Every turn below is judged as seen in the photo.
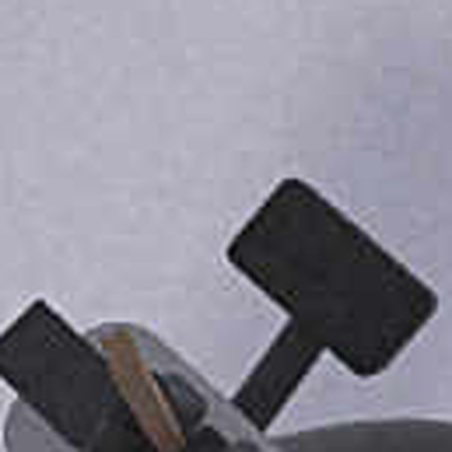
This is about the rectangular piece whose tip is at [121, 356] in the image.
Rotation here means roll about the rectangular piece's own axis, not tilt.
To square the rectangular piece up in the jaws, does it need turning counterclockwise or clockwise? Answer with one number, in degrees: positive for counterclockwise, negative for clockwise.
25
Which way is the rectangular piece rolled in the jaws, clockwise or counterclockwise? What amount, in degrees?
Clockwise, 25 deg
